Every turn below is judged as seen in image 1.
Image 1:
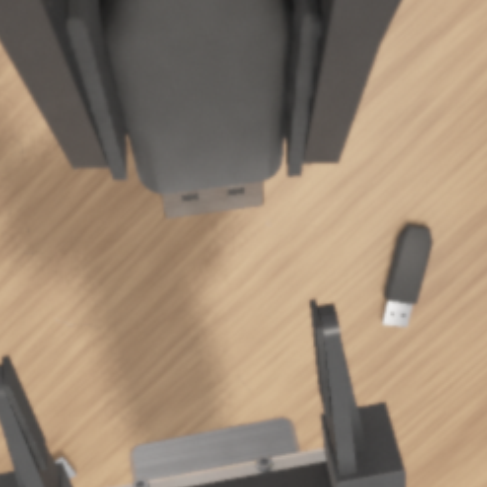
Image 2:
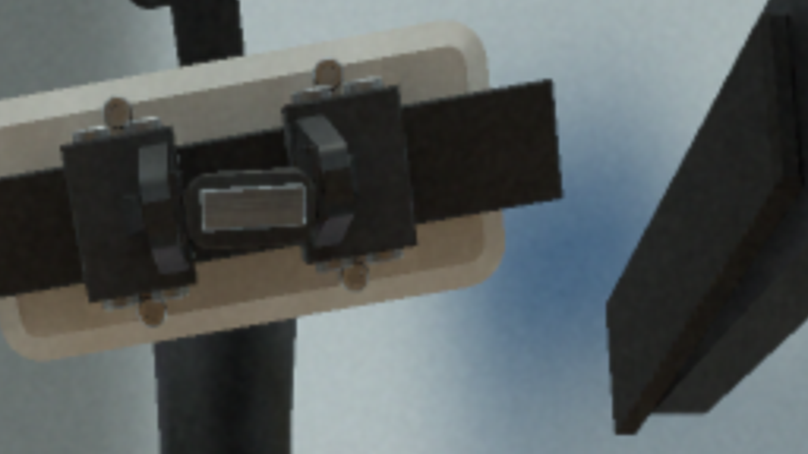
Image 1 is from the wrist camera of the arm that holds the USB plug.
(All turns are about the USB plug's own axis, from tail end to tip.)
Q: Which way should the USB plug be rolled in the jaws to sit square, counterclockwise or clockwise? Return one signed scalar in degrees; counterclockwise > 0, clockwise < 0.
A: -6
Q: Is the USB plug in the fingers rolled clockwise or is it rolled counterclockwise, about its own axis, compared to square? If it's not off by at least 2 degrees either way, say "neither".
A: Counterclockwise
